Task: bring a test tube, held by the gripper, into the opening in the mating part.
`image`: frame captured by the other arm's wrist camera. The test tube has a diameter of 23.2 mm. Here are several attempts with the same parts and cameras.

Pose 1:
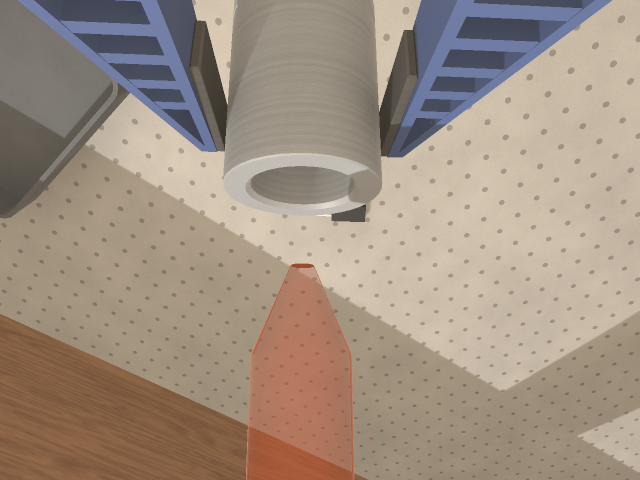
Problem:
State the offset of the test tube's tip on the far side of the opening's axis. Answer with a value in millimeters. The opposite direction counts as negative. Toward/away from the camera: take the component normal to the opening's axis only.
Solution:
0.0
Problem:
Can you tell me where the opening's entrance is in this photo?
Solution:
[302, 190]
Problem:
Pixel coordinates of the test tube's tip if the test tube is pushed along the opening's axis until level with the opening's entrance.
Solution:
[302, 190]

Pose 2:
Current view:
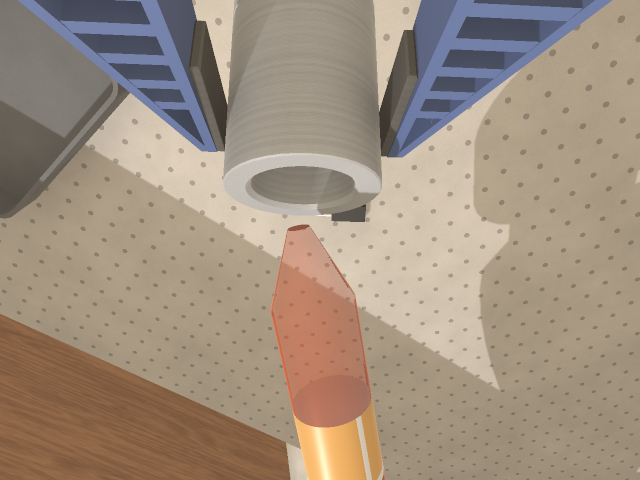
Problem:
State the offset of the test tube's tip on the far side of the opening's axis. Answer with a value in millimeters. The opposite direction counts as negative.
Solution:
2.7
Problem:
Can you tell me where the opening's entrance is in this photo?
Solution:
[302, 190]
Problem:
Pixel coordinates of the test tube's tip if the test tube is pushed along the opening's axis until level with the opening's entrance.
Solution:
[298, 194]
